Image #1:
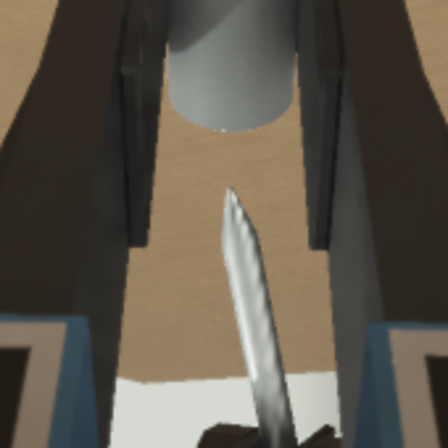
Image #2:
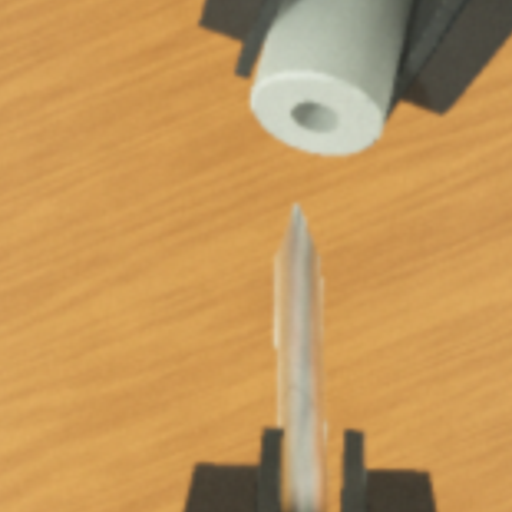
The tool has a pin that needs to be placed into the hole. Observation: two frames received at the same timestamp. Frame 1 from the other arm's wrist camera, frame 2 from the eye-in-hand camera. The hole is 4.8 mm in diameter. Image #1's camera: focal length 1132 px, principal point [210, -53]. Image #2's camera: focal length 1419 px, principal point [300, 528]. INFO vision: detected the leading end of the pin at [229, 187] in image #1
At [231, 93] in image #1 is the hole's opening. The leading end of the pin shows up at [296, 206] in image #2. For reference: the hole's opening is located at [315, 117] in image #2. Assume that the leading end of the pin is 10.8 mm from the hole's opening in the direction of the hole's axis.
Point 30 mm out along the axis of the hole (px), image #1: [229, 299]
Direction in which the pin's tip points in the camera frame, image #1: [-0.18, -0.94, -0.29]
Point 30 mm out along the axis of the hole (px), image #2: [243, 406]
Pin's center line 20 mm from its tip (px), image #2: [301, 393]
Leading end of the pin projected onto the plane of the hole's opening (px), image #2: [321, 105]
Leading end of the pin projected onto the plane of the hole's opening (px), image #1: [230, 107]

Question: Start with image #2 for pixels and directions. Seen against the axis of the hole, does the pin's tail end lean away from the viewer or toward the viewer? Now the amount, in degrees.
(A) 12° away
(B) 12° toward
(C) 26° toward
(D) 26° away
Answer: B

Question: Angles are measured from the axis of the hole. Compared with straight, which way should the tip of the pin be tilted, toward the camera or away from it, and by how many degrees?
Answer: Toward the camera, 12°

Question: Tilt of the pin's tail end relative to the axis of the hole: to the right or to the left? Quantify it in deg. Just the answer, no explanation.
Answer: Right, 12°

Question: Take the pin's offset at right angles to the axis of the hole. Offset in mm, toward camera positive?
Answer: 2.2 mm

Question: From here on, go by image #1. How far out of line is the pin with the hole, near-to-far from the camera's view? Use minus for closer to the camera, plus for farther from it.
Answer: -2.2 mm

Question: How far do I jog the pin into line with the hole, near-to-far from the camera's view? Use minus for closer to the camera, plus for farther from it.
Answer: +2.2 mm
